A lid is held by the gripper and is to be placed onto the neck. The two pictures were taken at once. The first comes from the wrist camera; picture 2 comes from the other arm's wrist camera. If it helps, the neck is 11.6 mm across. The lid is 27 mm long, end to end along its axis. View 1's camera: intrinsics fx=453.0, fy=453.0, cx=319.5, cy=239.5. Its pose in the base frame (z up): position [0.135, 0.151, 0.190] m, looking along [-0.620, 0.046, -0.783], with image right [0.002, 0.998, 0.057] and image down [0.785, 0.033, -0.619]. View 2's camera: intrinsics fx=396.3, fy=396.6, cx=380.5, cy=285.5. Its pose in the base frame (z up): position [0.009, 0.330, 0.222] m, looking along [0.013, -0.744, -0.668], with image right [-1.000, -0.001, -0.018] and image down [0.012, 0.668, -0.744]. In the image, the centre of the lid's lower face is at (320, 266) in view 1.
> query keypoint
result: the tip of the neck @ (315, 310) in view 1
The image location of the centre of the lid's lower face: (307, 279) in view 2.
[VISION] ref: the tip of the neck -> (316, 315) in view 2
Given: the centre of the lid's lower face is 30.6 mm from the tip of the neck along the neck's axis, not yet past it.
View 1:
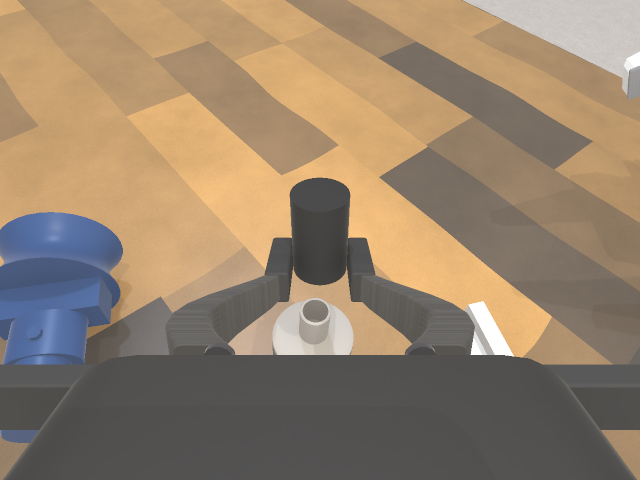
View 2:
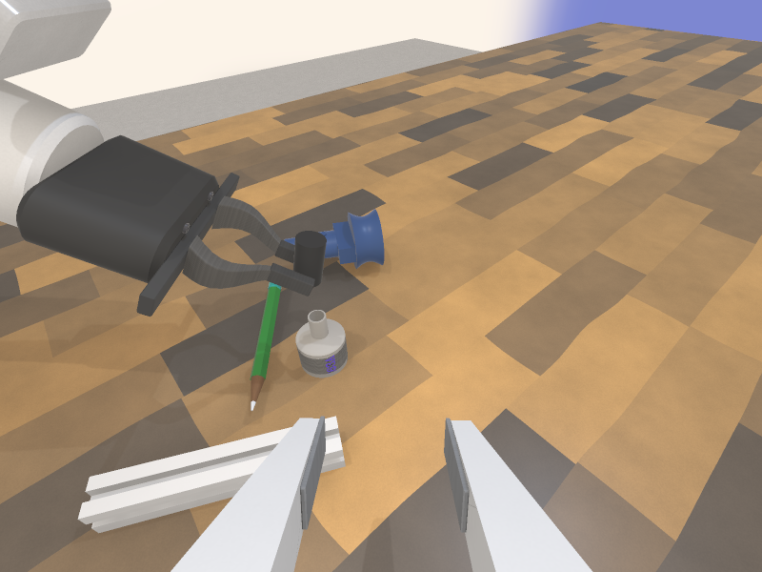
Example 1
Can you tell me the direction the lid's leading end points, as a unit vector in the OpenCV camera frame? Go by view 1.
[0.00, 0.77, 0.64]
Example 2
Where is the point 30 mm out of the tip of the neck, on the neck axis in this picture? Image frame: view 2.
(310, 279)
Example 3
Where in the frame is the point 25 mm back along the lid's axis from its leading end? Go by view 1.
(320, 201)
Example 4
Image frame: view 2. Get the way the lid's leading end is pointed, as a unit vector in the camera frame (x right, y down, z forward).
[-0.19, 0.77, 0.61]
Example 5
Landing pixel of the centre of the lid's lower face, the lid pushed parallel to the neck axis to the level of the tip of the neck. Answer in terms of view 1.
(315, 314)
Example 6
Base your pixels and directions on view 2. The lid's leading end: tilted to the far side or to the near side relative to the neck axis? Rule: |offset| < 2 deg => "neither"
neither
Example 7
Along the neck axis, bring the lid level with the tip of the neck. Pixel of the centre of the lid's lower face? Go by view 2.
(314, 315)
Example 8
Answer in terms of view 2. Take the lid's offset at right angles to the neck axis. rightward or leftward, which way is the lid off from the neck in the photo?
leftward
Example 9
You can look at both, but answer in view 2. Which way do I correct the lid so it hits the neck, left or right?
right
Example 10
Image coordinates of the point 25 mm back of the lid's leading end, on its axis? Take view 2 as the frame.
(310, 242)
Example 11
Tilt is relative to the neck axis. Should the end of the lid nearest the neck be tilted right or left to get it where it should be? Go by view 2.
right
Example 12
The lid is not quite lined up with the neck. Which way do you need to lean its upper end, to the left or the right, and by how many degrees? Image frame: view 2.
To the left, 12°
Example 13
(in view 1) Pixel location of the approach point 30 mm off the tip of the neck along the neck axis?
(320, 263)
